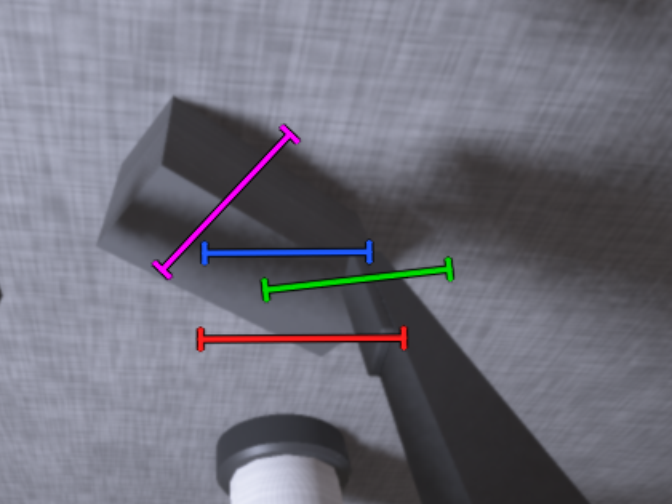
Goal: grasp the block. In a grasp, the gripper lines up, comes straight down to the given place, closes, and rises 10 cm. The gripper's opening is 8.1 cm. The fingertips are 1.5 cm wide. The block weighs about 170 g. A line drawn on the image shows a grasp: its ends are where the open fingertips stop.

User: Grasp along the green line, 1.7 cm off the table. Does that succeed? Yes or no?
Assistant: No
